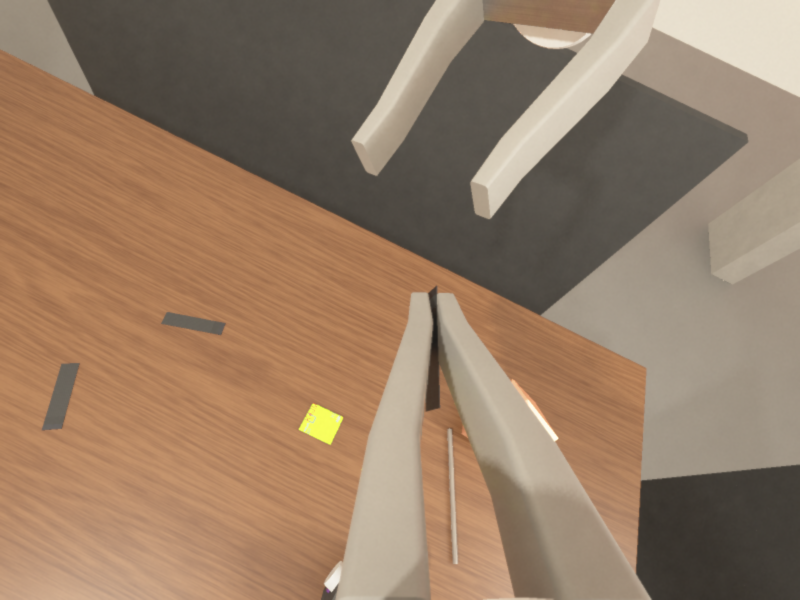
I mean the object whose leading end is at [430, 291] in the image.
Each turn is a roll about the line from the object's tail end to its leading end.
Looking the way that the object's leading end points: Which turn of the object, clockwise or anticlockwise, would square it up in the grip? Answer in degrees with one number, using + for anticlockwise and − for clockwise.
+20
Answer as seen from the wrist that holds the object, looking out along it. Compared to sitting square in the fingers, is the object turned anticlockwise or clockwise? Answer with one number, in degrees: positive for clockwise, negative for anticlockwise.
+20
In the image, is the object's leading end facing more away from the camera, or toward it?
away
